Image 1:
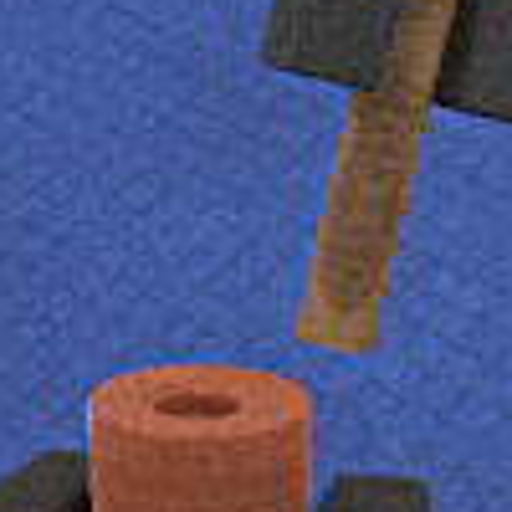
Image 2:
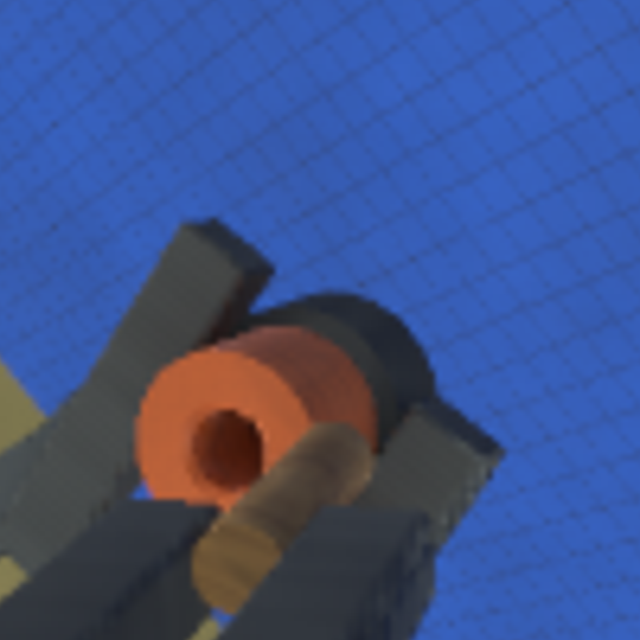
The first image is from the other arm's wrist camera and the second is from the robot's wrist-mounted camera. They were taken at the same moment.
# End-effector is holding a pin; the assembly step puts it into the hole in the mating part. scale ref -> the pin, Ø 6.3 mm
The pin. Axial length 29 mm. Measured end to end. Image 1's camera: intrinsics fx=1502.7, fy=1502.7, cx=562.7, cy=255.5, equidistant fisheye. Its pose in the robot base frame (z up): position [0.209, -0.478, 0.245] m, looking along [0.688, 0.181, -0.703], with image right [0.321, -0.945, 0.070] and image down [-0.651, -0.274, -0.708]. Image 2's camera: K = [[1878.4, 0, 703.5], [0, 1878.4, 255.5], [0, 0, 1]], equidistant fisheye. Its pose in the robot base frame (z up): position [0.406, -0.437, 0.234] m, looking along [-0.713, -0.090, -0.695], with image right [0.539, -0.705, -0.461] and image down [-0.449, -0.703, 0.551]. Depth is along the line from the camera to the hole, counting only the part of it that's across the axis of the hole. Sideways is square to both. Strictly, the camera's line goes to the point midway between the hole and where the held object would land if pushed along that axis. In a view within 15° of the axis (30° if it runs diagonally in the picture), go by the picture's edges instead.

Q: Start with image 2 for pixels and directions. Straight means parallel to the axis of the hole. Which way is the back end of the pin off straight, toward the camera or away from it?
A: Toward the camera, by 11.2°.
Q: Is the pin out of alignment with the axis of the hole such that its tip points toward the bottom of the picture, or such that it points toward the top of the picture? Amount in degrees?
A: Up, 6.1°
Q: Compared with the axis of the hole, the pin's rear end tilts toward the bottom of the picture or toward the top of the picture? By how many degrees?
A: Down, 6.1°
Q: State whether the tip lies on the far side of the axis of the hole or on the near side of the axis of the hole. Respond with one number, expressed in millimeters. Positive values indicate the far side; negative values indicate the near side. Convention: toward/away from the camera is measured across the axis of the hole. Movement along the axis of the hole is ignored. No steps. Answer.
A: -10.8
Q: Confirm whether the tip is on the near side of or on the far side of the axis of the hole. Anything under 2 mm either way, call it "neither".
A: Near side
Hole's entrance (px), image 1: (198, 399)
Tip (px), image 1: (331, 341)
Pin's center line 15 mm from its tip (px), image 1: (375, 158)
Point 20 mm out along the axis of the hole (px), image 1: (199, 140)
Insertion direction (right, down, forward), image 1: [-0.06, 0.97, 0.23]
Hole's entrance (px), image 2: (224, 452)
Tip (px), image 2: (334, 459)
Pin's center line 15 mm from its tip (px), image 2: (289, 511)
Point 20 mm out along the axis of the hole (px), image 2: (97, 513)
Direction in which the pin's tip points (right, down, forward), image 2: [0.02, -0.14, 0.99]
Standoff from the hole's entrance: 3.2 mm
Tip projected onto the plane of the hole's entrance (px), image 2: (351, 450)
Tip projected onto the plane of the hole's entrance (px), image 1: (331, 380)
